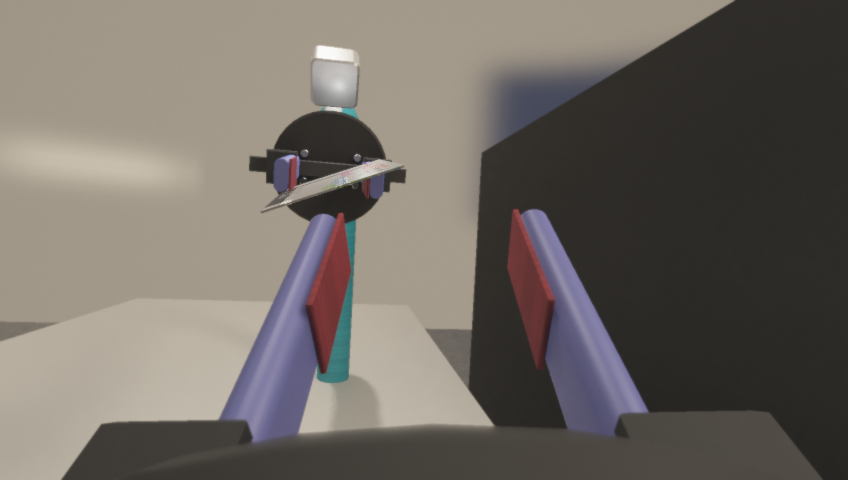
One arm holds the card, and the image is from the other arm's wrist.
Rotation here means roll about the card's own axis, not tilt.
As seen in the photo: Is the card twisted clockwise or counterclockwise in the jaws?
Counterclockwise

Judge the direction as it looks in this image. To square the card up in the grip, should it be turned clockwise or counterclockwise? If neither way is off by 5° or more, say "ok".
Clockwise

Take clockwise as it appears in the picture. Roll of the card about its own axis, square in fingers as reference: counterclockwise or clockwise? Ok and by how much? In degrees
22° counterclockwise
